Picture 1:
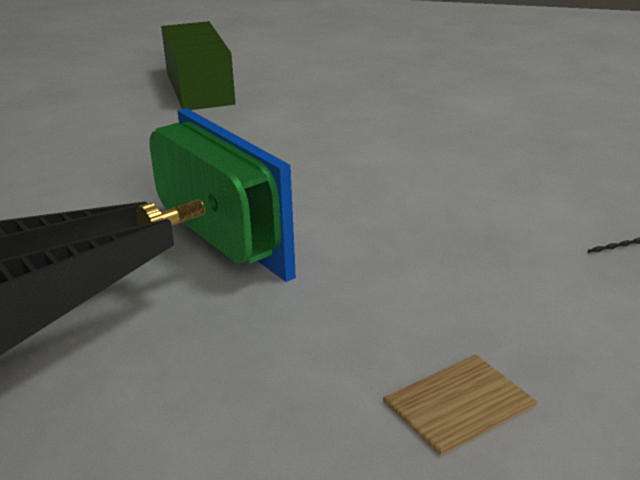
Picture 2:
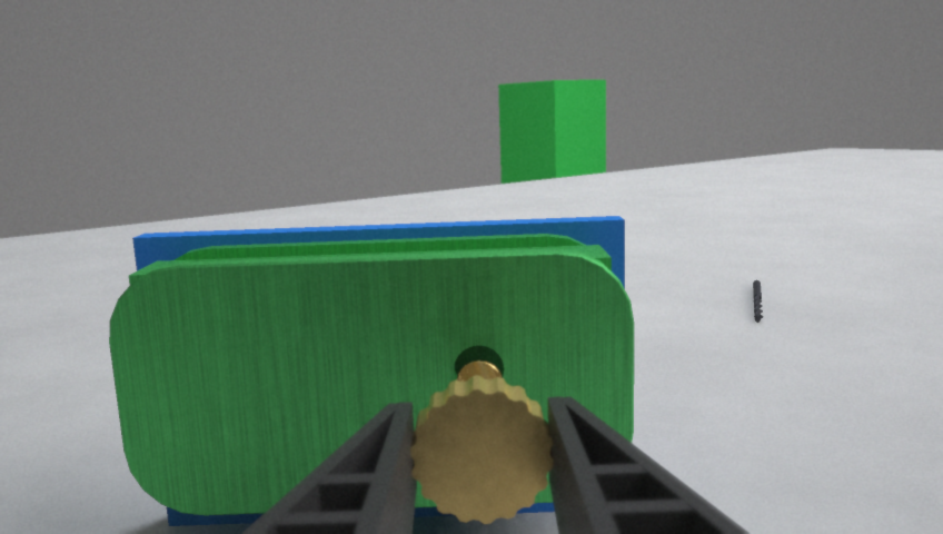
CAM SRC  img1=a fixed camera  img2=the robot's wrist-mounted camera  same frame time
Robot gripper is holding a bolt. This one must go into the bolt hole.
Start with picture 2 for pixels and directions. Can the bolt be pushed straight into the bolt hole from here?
Yes. It's lined up and straight, so slide it straight in.
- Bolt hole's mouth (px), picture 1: (212,202)
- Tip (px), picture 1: (201,207)
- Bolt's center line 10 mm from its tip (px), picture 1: (182,213)
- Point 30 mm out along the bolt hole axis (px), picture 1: (157,222)
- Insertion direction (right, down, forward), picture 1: [0.79, -0.32, 0.52]
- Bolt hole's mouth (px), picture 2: (478,369)
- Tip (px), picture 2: (479,382)
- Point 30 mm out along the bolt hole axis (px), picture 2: (482,440)
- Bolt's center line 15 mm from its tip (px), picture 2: (480,416)
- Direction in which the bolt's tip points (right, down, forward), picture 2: [-0.01, -0.20, 0.98]
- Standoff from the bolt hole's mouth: 6.5 mm
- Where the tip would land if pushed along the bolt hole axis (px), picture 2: (478,369)
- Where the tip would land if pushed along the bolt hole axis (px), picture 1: (212,202)
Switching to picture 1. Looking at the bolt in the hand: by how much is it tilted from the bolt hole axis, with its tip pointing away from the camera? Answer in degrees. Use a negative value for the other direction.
0
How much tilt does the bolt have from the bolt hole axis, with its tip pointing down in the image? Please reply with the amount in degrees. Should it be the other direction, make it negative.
0
